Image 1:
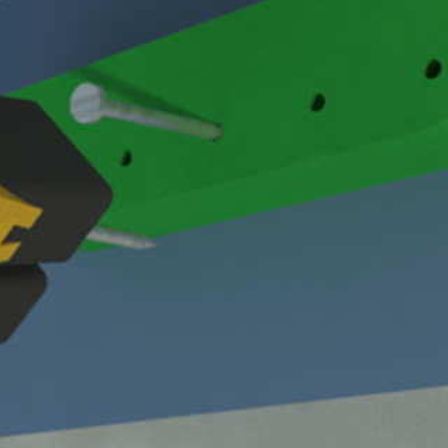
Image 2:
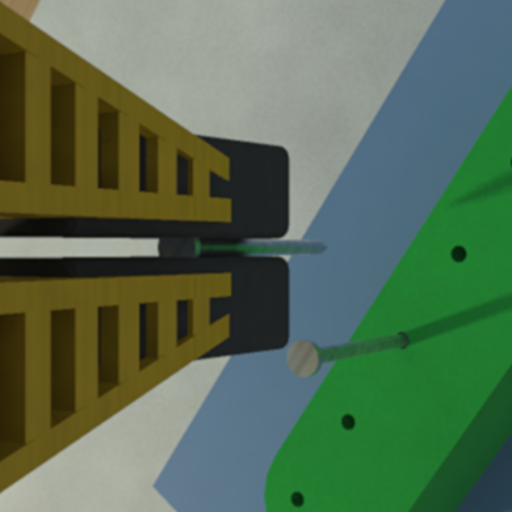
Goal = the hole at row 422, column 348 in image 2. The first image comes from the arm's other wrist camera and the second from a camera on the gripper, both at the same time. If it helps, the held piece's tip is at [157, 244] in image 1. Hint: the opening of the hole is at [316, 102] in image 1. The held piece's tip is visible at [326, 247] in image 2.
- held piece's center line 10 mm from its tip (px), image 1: [99, 232]
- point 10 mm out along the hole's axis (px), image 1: [274, 89]
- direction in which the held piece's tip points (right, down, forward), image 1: [0.66, 0.15, 0.74]
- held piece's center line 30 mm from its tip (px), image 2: [219, 247]
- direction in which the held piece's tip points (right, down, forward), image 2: [0.33, 0.00, 0.94]
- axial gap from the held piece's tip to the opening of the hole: 7.3 mm
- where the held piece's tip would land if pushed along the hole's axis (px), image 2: [353, 247]
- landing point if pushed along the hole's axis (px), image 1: [190, 246]

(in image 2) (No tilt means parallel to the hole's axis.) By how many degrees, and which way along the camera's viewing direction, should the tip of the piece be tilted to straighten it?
8.3° toward the camera

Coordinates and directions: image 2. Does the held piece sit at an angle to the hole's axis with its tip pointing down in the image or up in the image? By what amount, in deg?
up, 1.3°

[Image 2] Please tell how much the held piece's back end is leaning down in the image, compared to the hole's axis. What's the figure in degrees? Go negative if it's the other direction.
1.3

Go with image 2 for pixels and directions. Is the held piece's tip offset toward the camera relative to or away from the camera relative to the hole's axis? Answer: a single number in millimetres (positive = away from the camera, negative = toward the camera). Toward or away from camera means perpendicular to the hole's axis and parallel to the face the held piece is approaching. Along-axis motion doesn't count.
-5.2

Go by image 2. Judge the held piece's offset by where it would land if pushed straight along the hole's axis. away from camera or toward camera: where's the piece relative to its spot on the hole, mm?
toward camera, 5.2 mm

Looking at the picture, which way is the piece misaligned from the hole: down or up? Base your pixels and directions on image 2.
Up

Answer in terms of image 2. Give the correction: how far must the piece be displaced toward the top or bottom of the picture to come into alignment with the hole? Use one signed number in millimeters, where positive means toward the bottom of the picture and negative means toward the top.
+24.6 mm
